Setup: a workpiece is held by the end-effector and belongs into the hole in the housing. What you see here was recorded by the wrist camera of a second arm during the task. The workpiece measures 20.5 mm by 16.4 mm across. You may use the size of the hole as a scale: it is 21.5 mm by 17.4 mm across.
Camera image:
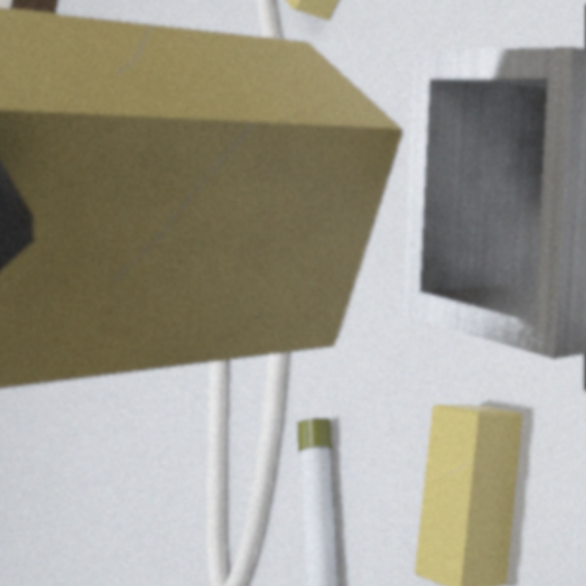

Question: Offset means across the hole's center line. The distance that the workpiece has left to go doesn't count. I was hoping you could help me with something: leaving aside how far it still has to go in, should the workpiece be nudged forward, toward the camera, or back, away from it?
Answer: forward
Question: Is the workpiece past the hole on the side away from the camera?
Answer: Yes
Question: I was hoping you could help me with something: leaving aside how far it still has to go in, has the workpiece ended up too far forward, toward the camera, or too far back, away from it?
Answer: back
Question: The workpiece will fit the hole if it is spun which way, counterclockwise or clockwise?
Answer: counterclockwise
